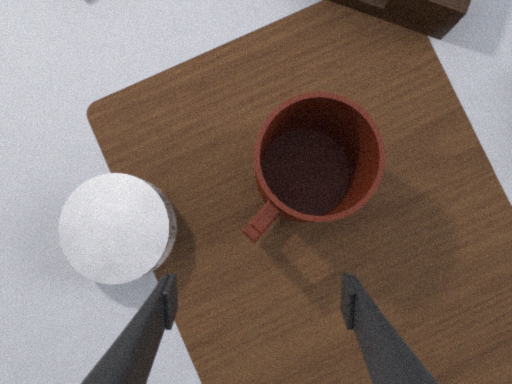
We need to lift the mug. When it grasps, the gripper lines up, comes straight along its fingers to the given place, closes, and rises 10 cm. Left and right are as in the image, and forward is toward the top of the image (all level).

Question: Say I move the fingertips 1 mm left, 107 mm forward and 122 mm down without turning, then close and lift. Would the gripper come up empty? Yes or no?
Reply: Yes

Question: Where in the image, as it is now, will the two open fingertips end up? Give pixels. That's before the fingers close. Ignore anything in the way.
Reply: (211, 97) and (303, 97)

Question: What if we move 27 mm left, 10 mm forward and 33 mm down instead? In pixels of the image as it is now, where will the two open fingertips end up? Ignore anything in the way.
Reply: (131, 256) and (266, 256)

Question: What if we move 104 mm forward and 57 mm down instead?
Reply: (200, 66) and (317, 66)
